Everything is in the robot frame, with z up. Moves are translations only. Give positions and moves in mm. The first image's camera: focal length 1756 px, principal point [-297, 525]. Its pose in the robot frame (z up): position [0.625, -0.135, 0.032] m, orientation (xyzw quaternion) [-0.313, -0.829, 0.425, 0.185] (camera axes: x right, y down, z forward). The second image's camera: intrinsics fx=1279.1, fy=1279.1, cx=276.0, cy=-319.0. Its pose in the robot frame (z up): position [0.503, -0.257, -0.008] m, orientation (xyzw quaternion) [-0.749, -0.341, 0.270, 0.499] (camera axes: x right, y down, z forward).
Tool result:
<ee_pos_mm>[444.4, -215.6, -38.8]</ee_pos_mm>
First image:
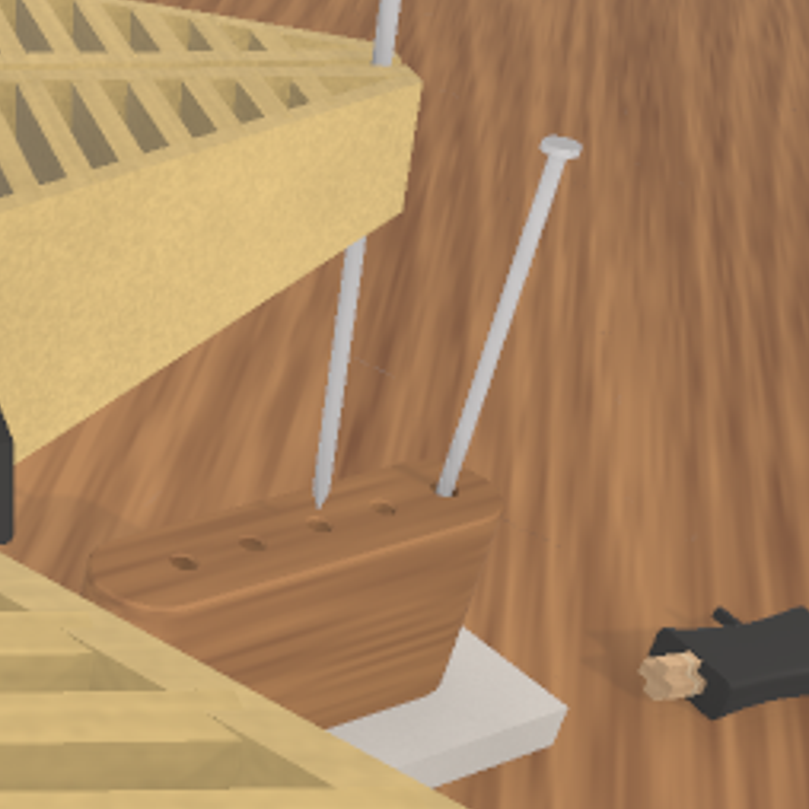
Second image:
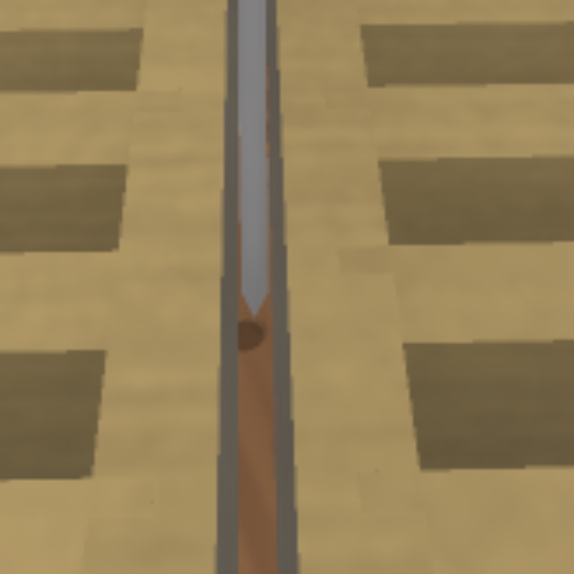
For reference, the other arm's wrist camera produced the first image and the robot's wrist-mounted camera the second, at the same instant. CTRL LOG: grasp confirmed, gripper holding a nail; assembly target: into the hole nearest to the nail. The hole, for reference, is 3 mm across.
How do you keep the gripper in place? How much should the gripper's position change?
[0.0, 0.0, 0.0]

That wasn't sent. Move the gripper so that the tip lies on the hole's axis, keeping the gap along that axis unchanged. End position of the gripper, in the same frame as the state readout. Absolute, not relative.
[442.7, -215.6, -38.8]
